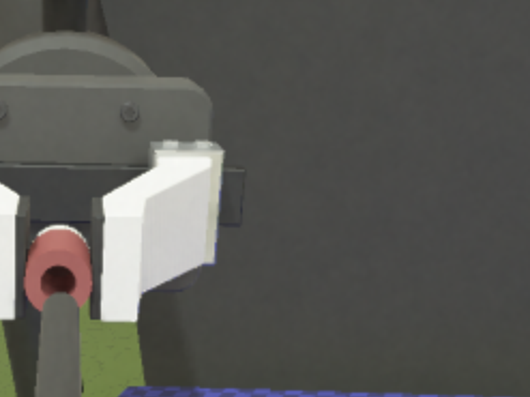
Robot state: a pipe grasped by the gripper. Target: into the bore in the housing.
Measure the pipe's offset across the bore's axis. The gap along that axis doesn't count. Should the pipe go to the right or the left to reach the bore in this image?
The left
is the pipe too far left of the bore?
no
